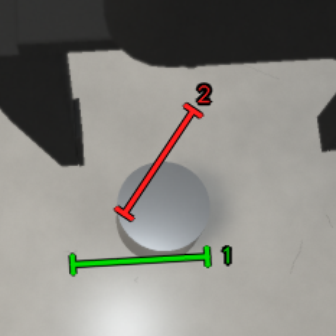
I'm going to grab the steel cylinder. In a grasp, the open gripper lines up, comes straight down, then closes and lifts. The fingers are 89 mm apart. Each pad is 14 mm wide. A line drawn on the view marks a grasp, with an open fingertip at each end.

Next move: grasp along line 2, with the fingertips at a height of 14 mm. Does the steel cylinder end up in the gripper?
No.
